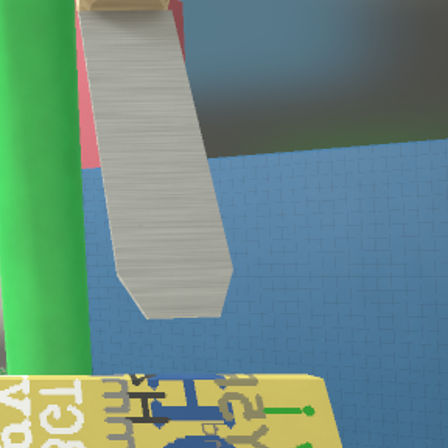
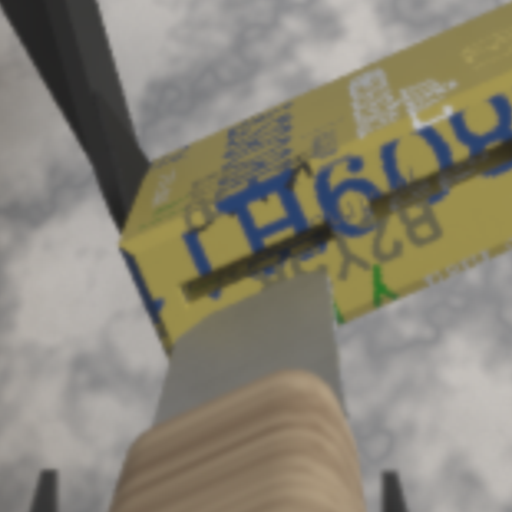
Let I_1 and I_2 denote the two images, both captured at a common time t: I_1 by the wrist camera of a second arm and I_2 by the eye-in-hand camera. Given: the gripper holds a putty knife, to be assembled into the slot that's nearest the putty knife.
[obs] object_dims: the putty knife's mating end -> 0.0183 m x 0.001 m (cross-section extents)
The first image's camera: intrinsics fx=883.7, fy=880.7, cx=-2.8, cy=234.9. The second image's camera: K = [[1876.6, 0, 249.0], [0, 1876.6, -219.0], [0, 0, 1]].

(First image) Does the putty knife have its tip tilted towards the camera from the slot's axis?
no
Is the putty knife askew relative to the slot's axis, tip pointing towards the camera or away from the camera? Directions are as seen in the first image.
away
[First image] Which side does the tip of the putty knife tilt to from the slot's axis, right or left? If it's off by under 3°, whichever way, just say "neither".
neither
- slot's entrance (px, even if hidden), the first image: (196, 398)
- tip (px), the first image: (183, 317)
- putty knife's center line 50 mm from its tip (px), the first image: (138, 80)
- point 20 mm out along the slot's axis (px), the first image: (176, 283)
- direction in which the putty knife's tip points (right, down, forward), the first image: [0.05, 0.82, -0.57]
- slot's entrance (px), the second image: (257, 263)
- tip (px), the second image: (254, 296)
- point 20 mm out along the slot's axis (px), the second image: (253, 306)
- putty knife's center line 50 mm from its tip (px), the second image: (245, 402)
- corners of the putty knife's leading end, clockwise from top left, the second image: (208, 314), (298, 274), (300, 278), (210, 318)
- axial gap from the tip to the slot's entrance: 14.0 mm
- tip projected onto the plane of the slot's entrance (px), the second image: (256, 266)
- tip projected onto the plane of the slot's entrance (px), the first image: (197, 399)
